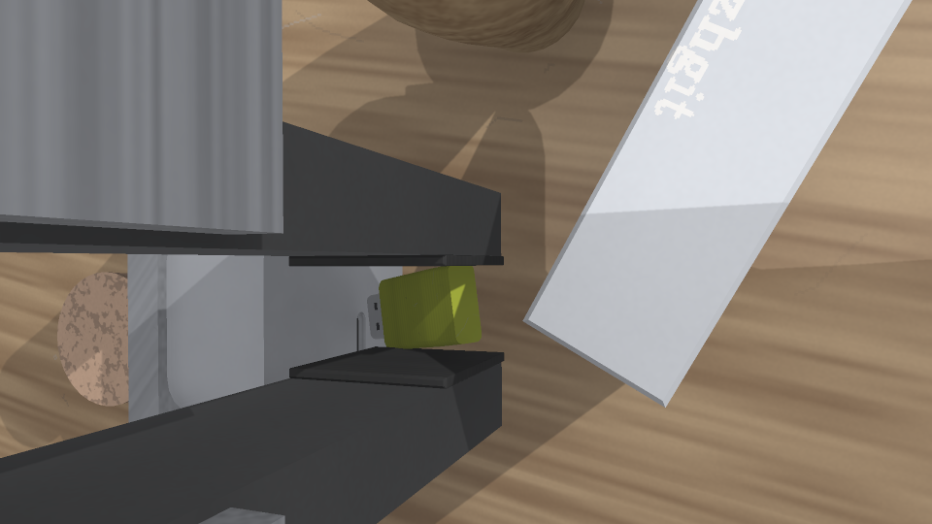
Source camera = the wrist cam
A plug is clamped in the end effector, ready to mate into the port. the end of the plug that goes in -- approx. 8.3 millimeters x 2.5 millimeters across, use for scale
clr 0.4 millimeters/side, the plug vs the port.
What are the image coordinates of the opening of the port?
(361, 335)
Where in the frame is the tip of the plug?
(373, 317)
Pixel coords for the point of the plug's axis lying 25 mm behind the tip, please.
(452, 305)
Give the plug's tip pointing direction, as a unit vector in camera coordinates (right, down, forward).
[-0.61, 0.14, 0.78]
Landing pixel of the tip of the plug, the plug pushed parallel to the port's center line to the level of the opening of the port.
(356, 316)
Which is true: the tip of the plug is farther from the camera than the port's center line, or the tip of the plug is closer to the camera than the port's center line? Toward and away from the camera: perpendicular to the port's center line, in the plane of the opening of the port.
closer
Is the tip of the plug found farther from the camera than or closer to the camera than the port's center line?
closer
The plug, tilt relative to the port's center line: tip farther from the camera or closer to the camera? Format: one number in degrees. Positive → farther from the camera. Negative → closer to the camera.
32
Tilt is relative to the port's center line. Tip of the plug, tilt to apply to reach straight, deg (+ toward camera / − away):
32°
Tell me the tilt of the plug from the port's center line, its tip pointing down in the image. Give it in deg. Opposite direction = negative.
5
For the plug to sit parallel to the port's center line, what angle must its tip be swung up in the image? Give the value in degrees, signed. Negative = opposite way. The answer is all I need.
5
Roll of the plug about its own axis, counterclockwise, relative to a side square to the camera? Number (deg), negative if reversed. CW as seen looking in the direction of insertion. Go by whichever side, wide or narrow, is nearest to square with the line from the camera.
-2
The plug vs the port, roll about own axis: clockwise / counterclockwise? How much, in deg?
0 deg
